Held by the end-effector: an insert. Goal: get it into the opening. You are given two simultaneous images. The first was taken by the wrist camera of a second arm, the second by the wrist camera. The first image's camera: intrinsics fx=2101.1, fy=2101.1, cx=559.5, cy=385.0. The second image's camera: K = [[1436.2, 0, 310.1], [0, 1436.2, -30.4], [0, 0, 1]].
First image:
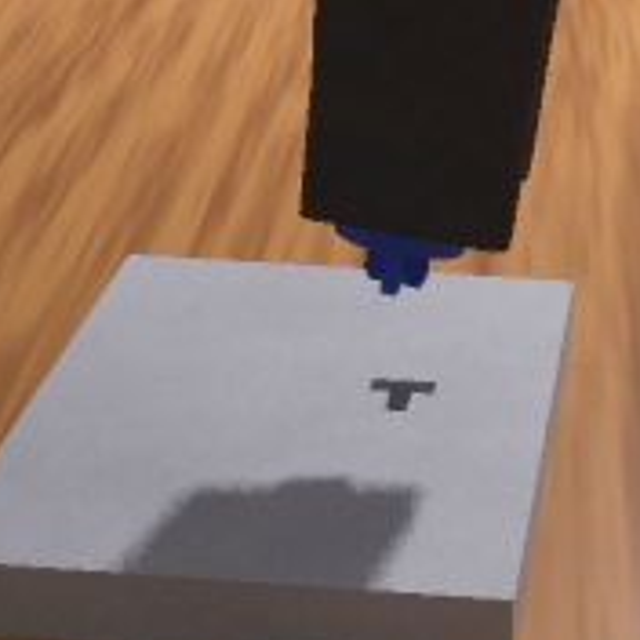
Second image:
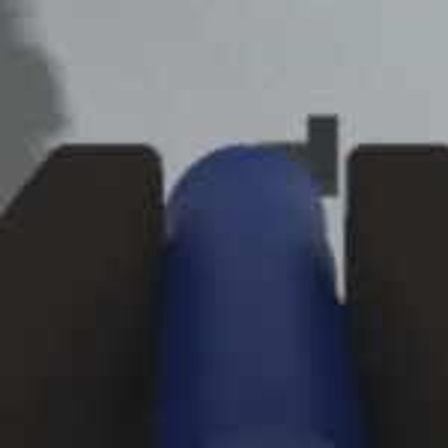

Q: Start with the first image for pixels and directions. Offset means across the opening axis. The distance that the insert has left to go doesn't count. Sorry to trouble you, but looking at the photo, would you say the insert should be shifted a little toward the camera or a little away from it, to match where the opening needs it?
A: away
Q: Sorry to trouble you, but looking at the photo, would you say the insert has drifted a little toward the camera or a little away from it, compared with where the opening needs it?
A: toward
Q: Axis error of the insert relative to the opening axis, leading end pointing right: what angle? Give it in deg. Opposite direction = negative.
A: -9.2
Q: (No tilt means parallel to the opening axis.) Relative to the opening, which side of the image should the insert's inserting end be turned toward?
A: Right
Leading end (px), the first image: [392, 286]
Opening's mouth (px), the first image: [399, 395]
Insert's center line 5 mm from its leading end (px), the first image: [398, 245]
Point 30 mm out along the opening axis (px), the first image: [398, 155]
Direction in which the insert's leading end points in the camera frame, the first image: [-0.19, 0.91, 0.38]
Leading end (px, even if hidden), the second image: [241, 203]
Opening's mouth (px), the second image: [295, 156]
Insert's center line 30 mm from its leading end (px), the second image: [258, 417]
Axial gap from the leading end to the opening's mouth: 0.0159 m
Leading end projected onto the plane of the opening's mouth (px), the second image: [250, 154]
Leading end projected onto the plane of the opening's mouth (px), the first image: [392, 410]
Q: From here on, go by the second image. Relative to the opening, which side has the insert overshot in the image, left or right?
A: Left
